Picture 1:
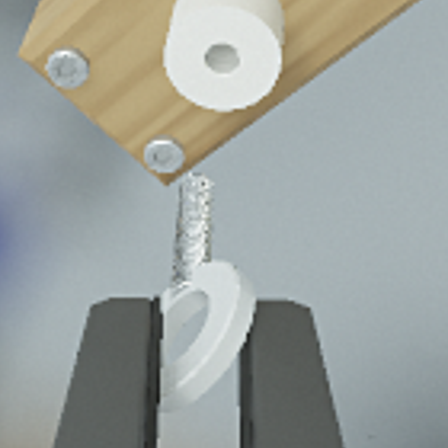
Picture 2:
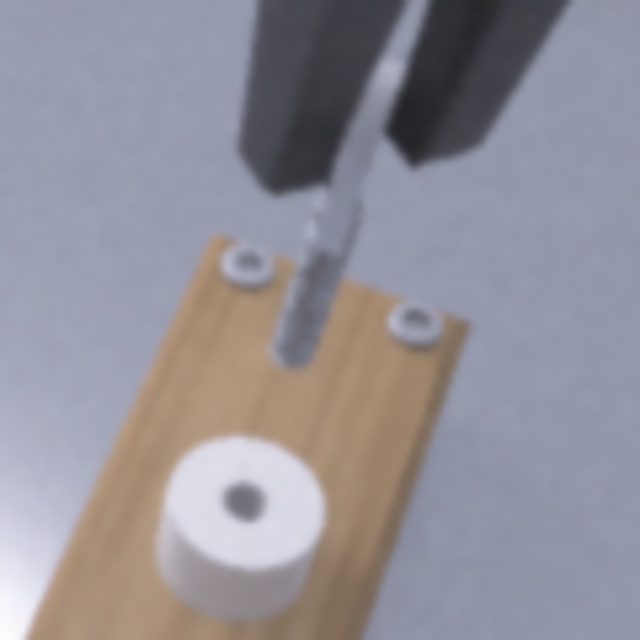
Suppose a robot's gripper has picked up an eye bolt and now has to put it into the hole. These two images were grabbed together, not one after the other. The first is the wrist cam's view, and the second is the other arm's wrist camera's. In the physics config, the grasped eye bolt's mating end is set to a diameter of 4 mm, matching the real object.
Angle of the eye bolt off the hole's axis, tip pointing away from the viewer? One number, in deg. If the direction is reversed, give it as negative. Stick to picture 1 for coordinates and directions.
+1
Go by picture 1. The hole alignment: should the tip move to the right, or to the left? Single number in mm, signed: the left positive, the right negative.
-0.5
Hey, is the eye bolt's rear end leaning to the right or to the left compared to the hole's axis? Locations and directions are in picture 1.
Right
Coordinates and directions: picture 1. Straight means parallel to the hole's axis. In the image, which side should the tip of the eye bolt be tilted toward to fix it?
Right
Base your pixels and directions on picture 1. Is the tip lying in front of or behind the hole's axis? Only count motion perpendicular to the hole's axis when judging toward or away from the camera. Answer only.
Behind
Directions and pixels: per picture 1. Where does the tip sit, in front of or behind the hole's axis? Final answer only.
Behind
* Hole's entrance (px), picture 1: (222, 59)
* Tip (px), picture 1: (196, 187)
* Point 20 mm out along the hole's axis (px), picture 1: (207, 151)
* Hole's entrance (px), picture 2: (246, 501)
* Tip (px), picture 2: (291, 353)
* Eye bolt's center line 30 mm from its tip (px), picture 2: (377, 97)
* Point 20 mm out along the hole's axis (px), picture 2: (281, 369)
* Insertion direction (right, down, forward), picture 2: [-0.10, 0.67, 0.74]
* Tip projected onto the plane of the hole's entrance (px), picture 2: (247, 517)
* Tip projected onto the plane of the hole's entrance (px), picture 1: (216, 71)
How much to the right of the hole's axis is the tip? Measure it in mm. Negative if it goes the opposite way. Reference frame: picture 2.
+0.5
